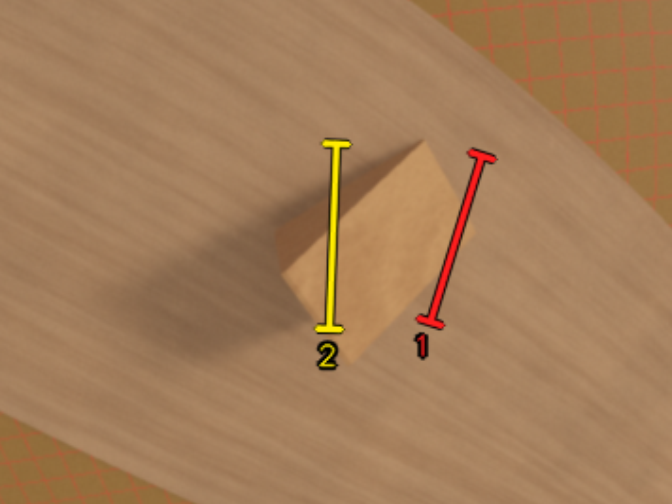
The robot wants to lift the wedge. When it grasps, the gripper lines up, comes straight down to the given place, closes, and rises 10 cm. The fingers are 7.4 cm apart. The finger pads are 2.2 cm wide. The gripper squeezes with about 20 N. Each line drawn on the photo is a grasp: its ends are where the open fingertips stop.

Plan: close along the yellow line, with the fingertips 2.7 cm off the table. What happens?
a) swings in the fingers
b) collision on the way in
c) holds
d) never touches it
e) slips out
b
